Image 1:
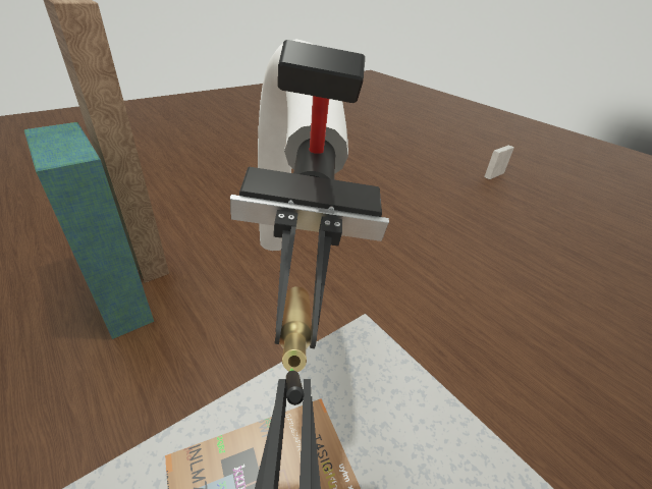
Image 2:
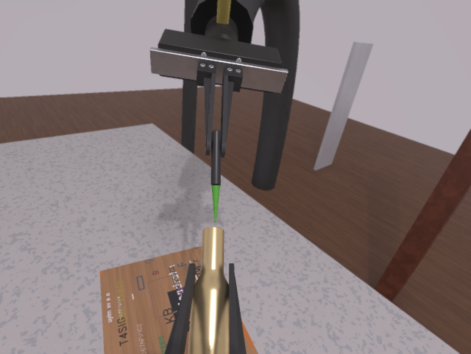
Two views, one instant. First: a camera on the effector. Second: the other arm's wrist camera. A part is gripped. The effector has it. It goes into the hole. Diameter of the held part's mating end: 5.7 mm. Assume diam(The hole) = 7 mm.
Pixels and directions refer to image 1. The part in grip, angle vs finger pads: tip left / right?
Left

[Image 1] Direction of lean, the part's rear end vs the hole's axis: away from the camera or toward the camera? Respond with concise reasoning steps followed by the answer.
If it were straight, the part would be seen about 27° from end-on
It's seen about 9° from end-on
Its rear end leans 27 - 9 = 18° toward the camera, so its tip points away from the camera
So: Toward

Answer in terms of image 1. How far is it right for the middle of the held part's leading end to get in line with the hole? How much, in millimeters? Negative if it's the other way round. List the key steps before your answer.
Tip at [291, 369], hole at [294, 361]
Gap along the axis ≈ 6.0 mm
Pushed straight in, it lands at [291, 364]
Its miss has a component of 2.3 px left
Scale that way ≈ 1.78 px/mm
Offset = 2.3 / 1.78 = 1.3 mm
So: +1.3

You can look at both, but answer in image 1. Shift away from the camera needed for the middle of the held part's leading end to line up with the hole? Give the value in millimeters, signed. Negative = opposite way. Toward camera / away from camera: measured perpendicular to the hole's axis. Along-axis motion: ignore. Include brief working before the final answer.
Image 1: tip at [291, 369], hole at [294, 361]
Image 2: tip at [215, 222], hole at [213, 230]
Let g be the gap along the axis, d the offset away from image 1's camera, and s the offset to the right in image 1
s ≈ -1.3 mm
In image 1 it looks 4.2 mm out along the axis: 0.43 g + 0.9 d + 0.01 s = 4.2
In image 2 it looks 5.1 mm out along the axis: 0.95 g - 0.31 d + 0.01 s = 5.1
Solving: g = 6.0 mm, d = 1.8 mm
So: -1.8

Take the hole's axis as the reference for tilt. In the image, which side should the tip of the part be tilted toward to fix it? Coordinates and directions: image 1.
Right

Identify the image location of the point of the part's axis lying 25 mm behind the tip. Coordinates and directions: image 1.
[292, 377]

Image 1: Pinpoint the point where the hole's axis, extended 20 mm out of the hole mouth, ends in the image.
[293, 379]

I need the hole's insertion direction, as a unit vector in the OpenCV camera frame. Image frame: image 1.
[-0.05, -0.13, 0.99]

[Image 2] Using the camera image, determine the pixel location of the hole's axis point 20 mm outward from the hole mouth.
[214, 201]

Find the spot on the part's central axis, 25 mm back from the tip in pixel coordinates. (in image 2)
[215, 184]

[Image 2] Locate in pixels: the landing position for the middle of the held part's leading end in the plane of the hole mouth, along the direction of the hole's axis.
[215, 231]
